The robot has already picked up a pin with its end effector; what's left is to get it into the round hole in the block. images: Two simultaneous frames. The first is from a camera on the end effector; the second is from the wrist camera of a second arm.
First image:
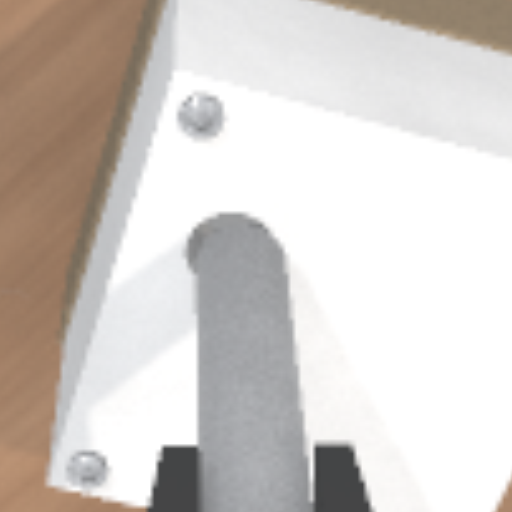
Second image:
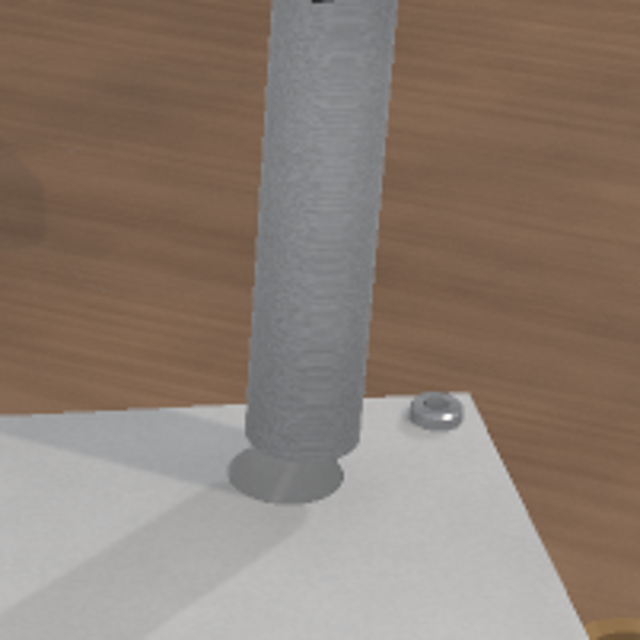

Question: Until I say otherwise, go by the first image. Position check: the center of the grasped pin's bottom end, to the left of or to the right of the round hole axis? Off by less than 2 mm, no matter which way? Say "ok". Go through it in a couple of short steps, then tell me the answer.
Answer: Tip at (241, 264), round hole at (230, 251)
Gap along the axis ≈ 5.8 mm
Pushed straight in, it lands at (240, 244)
Its miss has a component of 9.7 px to the right
Scale that way ≈ 6.74 px/mm
Offset = 9.7 / 6.74 = 1.4 mm
So: ok
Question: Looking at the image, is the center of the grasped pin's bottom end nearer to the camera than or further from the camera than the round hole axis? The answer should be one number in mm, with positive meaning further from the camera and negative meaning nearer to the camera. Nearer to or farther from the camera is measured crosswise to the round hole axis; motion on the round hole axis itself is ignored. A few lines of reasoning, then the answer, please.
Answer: The first image: tip at (241, 264), round hole at (230, 251)
The second image: tip at (302, 432), round hole at (285, 472)
Let g be the gap along the axis, d the offset away from the first image's camera, and s the offset to the right in the first image
s ≈ 1.4 mm
In the first image it looks 1.9 mm out along the axis: 0.5 g + 0.87 d - 0.01 s = 1.9
In the second image it looks 4.6 mm out along the axis: 0.85 g - 0.26 d - 0.46 s = 4.6
Solving: g = 5.8 mm, d = -1.1 mm
So: -1.1
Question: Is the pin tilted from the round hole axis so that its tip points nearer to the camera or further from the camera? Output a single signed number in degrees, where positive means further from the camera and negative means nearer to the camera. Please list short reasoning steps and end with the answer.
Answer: If it were straight, the pin would be seen about 31° from end-on
It's seen about 29° from end-on
Its tail end leans 31 - 29 = 2° nearer to the camera, so its tip points further from the camera
So: 2
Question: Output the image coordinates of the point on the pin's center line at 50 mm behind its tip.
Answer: (253, 470)
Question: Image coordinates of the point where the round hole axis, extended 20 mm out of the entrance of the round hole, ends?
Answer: (233, 324)
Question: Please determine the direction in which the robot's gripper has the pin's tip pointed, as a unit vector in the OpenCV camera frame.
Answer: [0.00, -0.51, 0.86]
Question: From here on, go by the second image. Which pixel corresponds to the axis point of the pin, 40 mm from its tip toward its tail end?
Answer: (327, 107)
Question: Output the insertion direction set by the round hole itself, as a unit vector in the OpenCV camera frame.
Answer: [-0.05, 0.93, 0.36]
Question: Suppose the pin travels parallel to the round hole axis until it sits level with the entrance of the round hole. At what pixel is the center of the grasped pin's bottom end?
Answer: (300, 476)
